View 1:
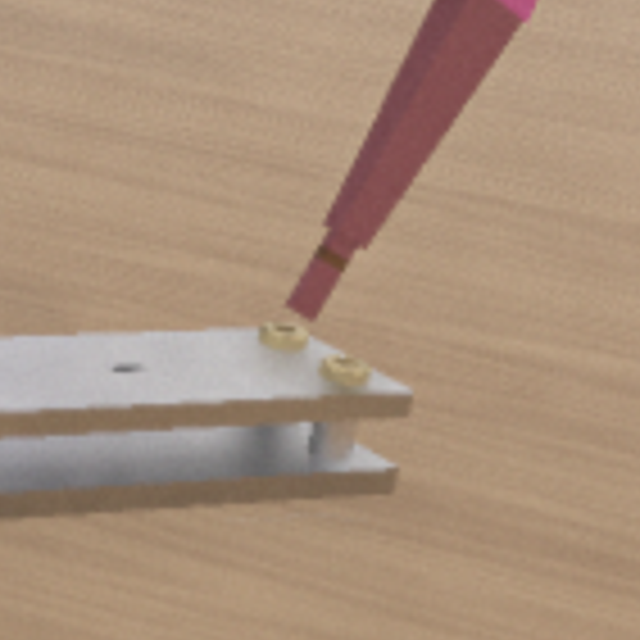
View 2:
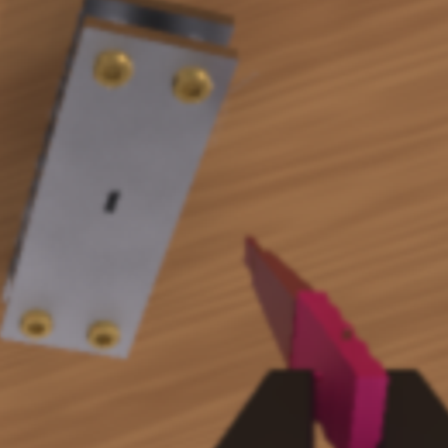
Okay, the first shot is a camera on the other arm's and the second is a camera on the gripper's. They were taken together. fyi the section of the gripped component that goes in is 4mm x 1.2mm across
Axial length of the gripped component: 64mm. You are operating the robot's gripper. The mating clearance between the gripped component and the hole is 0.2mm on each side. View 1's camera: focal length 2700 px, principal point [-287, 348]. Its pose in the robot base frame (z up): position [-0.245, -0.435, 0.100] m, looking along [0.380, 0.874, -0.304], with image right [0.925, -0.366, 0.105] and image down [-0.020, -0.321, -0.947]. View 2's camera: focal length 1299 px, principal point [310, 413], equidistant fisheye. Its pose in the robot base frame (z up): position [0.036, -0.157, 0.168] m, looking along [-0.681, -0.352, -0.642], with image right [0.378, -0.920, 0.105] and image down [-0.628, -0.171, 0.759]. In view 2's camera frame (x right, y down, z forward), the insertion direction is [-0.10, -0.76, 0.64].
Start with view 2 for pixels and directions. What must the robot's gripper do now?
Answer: Swing the gripped component's back end 8° to the left and 25° further from the camera, pivoting on its tip. Roll it 10° clockwise, as seen from its back end. Shift the gripped component 20.5 mm to the left. Then guide it straight in.
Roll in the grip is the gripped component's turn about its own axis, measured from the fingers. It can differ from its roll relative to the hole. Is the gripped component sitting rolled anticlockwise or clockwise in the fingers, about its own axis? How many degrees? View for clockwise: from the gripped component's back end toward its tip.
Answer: Can't tell exactly from this view: probably between 17° clockwise and 24° anticlockwise. A closer look or another angle would help.
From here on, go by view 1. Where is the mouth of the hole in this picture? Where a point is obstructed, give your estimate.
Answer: [128, 368]
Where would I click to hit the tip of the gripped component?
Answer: [298, 314]
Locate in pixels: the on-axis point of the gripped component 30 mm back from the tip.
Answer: [448, 59]
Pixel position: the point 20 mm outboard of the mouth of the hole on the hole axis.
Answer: [156, 192]
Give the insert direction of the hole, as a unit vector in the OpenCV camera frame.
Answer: [-0.10, 0.95, 0.30]
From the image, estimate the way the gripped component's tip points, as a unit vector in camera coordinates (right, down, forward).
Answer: [-0.49, 0.87, 0.09]
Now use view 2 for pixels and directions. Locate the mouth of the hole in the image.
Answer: [111, 201]
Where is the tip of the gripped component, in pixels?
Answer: [248, 248]
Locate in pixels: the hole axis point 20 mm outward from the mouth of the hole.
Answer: [111, 290]
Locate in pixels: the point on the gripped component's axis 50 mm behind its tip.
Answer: [334, 375]
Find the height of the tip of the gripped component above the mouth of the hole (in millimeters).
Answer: 12.4 mm
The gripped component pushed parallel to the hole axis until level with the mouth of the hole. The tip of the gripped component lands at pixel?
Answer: [242, 195]
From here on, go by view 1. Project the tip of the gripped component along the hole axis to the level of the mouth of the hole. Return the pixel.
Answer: [278, 427]
